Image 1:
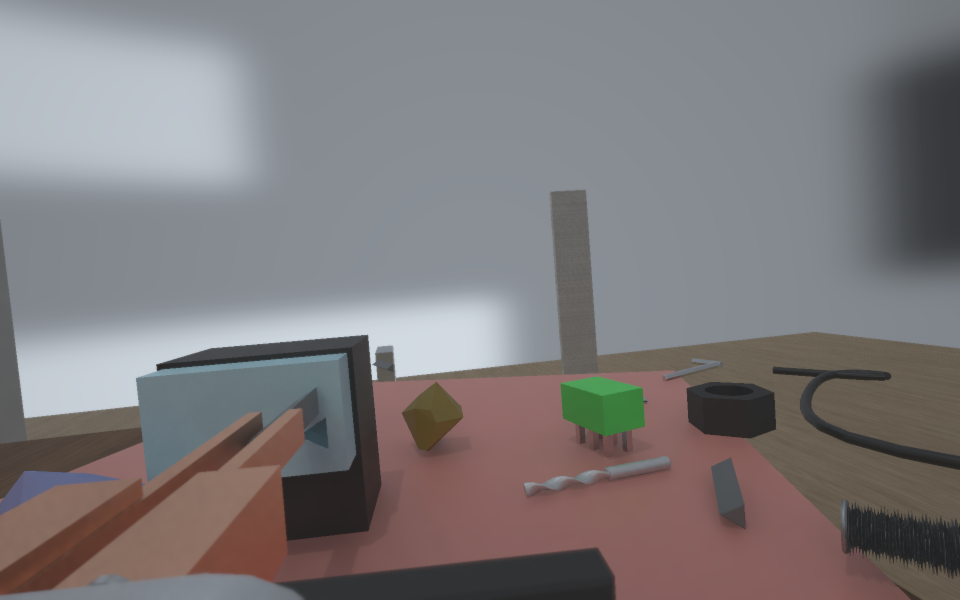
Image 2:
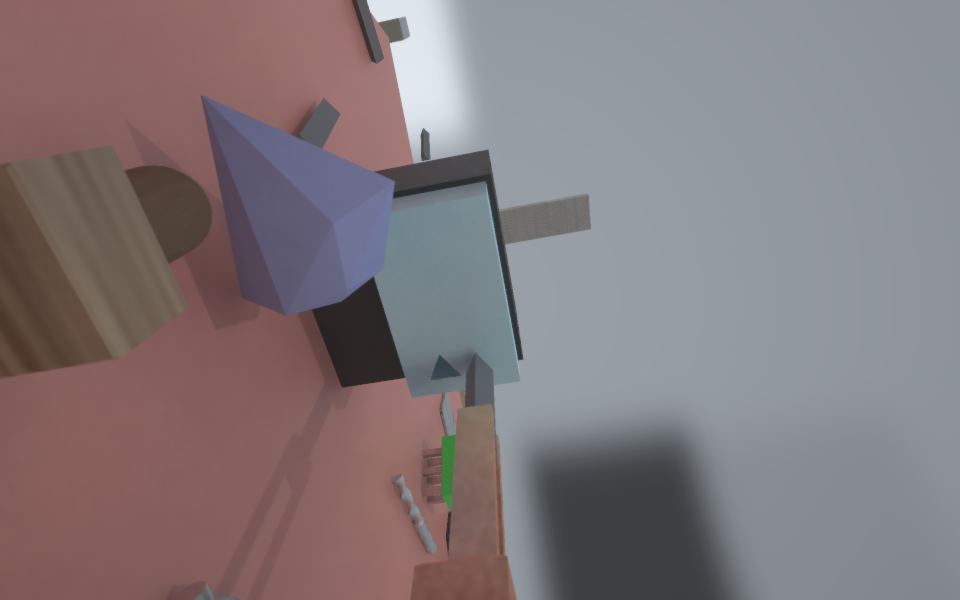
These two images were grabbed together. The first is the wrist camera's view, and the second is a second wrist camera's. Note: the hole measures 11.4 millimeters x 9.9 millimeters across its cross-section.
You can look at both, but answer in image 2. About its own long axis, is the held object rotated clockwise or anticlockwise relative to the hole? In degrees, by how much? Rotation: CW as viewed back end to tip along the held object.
1° clockwise

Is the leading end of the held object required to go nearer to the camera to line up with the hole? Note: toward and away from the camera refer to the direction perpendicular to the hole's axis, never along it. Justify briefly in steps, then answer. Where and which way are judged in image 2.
Image 2: tip at [478, 364], hole at [443, 370]
Image 1: tip at [310, 400], hole at [317, 434]
Let g be the gap along the axis, d the offset away from image 2's camera, and s the offset to the right in image 2
s ≈ 11.8 mm
In image 2 it looks -3.1 mm out along the axis: 0.58 g + 0.82 d - 0.05 s = -3.1
In image 1 it looks -7.4 mm out along the axis: 0.37 g - 0.44 d - 0.82 s = -7.4
Solving: g = 1.4 mm, d = -4.0 mm
=> no

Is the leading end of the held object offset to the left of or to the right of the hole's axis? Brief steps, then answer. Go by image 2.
Tip at [478, 364], hole at [443, 370]
Gap along the axis ≈ 1.3 mm
Pushed straight in, it lands at [478, 362]
Its miss has a component of 34.2 px to the right
Scale that way ≈ 2.9 px/mm
Offset = 34.2 / 2.9 = 11.8 mm
=> right
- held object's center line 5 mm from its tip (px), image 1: [306, 404]
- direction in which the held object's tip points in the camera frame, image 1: [-0.08, -0.04, 1.00]
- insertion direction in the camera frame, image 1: [-0.08, -0.04, 1.00]
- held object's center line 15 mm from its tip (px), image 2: [478, 391]
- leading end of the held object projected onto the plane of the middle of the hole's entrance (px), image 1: [311, 399]

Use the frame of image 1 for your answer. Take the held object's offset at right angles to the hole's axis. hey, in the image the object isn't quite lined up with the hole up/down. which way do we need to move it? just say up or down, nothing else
down

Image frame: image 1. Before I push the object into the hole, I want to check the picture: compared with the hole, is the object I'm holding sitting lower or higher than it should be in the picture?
higher
